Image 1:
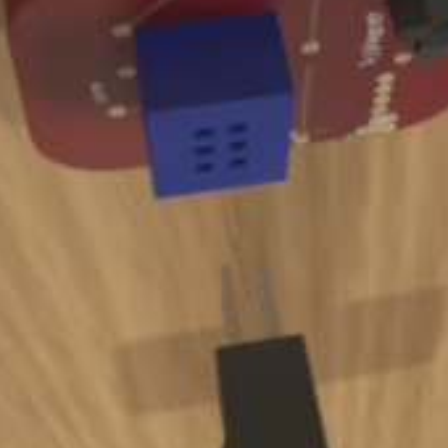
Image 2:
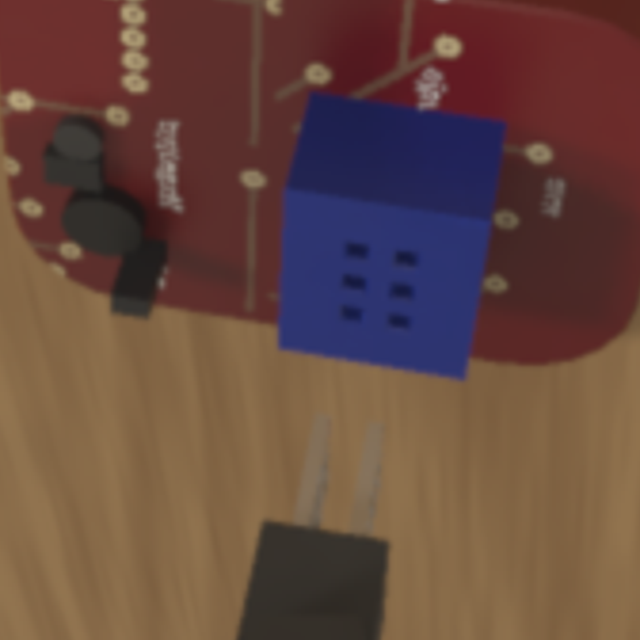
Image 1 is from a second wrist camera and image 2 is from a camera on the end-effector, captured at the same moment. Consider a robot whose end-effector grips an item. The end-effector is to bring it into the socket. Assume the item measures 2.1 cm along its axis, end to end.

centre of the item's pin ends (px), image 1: (243, 284)
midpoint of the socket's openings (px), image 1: (221, 149)
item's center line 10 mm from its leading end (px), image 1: (261, 378)
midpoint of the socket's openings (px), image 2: (378, 288)
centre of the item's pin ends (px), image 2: (348, 449)
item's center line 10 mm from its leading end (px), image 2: (322, 585)
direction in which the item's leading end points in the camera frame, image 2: [0.18, -0.78, 0.60]
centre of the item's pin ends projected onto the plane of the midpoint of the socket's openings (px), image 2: (382, 283)
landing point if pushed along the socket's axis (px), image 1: (218, 152)
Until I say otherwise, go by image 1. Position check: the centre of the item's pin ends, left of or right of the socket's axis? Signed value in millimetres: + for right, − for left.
0
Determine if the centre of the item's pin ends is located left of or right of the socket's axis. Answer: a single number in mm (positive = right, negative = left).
0
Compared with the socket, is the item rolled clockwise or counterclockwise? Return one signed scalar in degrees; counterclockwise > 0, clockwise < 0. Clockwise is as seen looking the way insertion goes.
1
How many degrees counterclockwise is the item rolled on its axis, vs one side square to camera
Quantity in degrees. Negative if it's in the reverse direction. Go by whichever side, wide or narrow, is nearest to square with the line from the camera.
-4
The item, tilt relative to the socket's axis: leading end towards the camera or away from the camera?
away
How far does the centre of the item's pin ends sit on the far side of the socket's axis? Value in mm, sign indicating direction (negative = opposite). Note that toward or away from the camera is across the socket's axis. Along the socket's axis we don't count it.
1
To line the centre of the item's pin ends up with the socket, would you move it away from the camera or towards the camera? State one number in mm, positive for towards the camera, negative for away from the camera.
1
